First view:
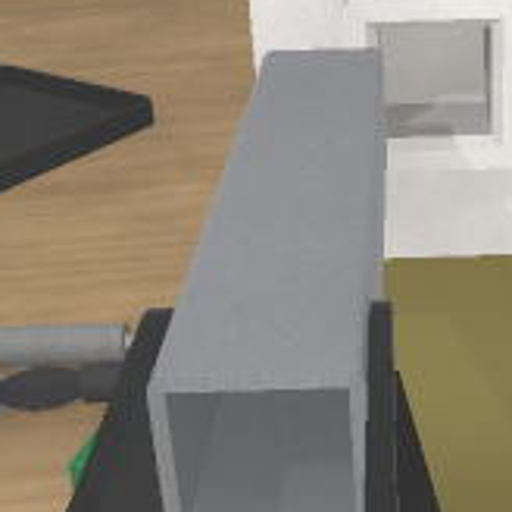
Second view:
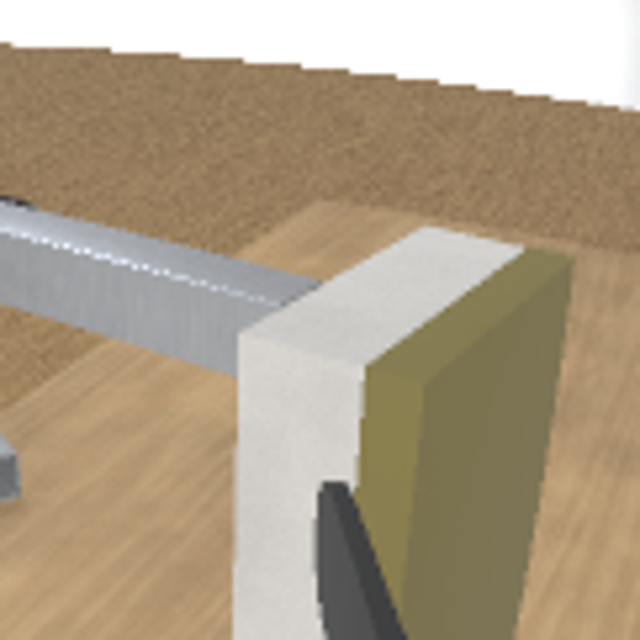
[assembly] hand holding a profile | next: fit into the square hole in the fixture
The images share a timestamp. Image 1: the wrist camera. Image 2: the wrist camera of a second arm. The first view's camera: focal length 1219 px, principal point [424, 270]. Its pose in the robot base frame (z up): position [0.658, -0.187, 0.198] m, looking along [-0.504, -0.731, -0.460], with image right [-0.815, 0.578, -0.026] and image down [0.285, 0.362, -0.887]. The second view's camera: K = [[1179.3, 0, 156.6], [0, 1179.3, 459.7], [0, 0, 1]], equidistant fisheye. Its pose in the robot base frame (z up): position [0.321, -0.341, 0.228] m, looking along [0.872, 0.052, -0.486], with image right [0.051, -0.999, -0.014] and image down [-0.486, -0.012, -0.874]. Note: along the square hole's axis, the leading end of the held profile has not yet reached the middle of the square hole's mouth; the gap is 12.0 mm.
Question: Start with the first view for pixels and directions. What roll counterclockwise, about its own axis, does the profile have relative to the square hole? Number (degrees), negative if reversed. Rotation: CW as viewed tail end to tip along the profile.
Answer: 0
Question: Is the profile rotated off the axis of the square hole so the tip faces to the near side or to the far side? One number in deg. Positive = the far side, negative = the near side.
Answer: 1
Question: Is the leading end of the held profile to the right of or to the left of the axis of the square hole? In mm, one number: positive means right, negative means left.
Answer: -19.1
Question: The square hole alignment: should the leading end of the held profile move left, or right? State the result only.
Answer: right
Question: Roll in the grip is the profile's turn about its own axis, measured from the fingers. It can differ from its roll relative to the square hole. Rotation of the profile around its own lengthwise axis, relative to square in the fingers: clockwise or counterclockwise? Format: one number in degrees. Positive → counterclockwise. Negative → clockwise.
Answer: 0
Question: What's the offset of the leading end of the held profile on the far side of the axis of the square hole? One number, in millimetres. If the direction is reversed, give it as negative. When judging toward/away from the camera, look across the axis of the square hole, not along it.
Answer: -0.3
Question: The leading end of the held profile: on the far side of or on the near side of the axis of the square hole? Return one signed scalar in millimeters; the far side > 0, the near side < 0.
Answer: -0.3
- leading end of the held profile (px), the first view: [326, 106]
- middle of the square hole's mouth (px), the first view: [435, 86]
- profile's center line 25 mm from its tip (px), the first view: [317, 160]
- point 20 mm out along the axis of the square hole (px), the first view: [440, 126]
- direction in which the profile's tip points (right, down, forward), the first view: [-0.02, -0.44, 0.90]
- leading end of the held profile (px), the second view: [300, 335]
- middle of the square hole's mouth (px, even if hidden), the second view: [303, 384]
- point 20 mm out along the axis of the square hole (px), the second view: [220, 361]
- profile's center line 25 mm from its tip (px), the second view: [206, 308]
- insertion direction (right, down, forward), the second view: [0.80, 0.28, -0.53]
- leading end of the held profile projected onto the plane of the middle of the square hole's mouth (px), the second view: [348, 348]
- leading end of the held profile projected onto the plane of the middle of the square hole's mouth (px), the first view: [329, 83]
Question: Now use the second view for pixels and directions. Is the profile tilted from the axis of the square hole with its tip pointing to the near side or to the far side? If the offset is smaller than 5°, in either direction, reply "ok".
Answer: ok
